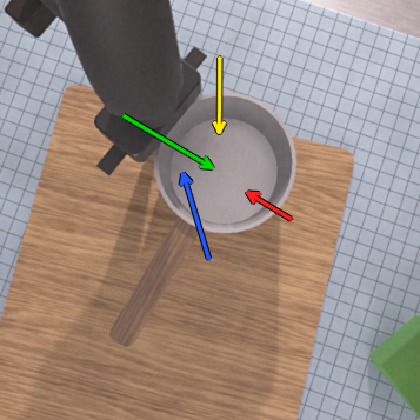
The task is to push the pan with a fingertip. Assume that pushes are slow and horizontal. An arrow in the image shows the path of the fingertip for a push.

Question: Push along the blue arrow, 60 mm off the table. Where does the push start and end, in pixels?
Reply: From (208, 258) to (183, 174)

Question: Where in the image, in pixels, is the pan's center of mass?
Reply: (220, 174)

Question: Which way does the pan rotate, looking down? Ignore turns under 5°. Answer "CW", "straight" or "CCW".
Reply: CW
